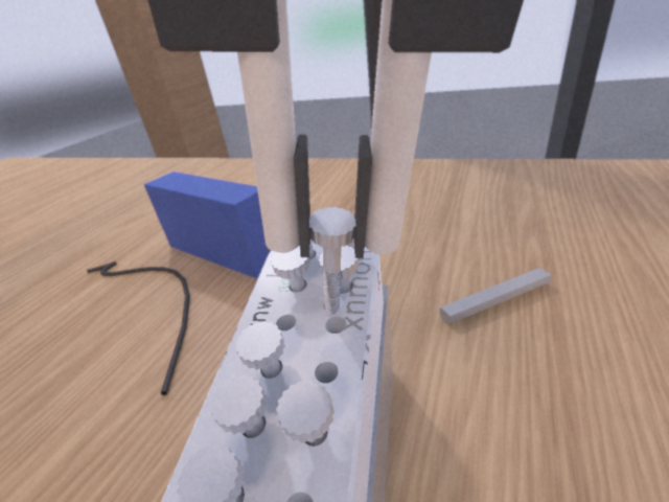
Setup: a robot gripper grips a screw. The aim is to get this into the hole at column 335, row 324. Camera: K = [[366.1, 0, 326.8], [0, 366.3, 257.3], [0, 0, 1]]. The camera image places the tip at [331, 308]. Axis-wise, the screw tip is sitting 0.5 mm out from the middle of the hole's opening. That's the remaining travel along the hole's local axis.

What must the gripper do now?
Swing the screw's back end 9 degrees left and 3 degrees away from the camera, pivoting on its tip. Shift the screw 6 mm toward the camera. Then push it straight in.
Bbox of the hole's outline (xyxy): [325, 316, 346, 333]
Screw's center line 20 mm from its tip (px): [332, 261]
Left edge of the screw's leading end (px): [323, 309]
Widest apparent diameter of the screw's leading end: 16 px
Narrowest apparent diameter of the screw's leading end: 12 px
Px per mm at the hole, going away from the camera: 2.7
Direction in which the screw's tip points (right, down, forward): [0.00, 0.74, 0.68]
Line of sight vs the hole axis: 39 degrees
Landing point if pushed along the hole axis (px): [331, 309]
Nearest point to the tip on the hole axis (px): [335, 323]
